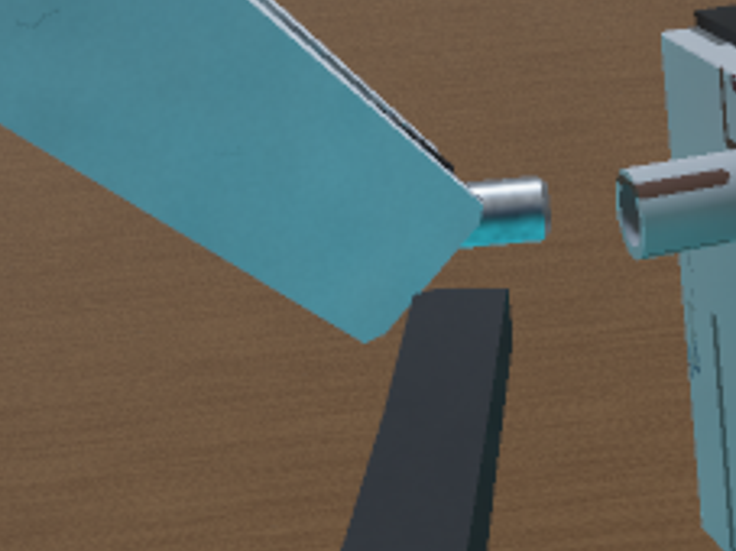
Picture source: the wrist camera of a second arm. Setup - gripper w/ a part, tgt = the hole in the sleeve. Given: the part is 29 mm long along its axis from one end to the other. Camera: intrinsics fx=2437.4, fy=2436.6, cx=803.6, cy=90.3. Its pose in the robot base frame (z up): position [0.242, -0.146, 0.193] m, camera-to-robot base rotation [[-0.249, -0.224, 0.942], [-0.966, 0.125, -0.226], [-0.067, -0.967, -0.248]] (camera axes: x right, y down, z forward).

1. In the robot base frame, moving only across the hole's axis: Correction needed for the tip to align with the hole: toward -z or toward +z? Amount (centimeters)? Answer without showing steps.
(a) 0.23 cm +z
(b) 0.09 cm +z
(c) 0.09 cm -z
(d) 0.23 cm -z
d

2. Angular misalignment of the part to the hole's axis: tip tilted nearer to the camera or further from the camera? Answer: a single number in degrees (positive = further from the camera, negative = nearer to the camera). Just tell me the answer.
-10

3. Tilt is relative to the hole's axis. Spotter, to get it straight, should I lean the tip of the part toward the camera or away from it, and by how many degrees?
Away from the camera, 10°

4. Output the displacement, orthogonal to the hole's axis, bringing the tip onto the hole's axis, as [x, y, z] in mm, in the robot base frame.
[0.1, 0.0, -2.3]

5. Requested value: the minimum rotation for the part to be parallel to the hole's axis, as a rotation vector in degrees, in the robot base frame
[-2, 0, 11]
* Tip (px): x=548, y=207
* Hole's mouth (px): x=630, y=214
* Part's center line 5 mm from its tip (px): x=498, y=212
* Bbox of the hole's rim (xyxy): [619, 182, 640, 246]
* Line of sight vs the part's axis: 86 deg
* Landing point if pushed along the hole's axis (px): x=628, y=193
